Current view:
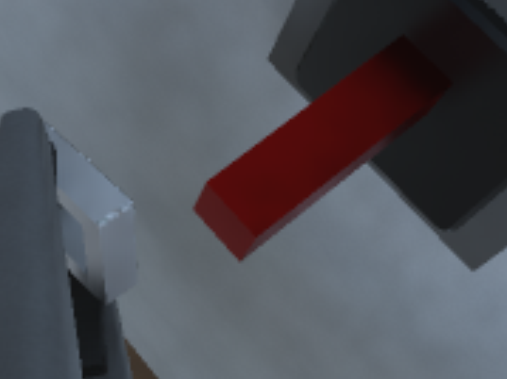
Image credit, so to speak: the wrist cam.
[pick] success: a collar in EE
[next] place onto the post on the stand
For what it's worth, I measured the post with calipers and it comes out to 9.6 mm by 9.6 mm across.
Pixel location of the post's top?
(223, 223)

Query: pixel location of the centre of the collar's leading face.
(91, 202)

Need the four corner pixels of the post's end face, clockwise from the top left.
(205, 182), (256, 238), (239, 262), (192, 209)

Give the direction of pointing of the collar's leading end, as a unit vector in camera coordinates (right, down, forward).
[0.79, -0.52, 0.33]

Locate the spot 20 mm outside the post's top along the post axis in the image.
(105, 313)

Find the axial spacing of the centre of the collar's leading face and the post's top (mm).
11.8 mm

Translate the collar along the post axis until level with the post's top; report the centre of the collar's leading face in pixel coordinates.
(159, 153)

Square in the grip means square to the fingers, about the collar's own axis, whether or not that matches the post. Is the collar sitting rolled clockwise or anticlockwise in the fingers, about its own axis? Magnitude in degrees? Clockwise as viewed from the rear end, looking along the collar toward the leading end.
Clockwise, 12 degrees

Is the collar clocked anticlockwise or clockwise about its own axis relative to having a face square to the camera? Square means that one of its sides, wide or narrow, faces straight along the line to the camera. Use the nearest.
Anticlockwise

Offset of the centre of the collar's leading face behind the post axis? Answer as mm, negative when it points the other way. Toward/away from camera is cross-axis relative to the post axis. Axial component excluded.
3.0

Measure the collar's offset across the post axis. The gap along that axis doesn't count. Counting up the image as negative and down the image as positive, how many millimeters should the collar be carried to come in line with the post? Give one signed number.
+12.5 mm

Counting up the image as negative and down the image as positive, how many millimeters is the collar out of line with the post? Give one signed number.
-12.5 mm

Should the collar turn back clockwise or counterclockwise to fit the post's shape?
clockwise

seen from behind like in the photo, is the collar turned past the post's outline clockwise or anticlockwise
anticlockwise
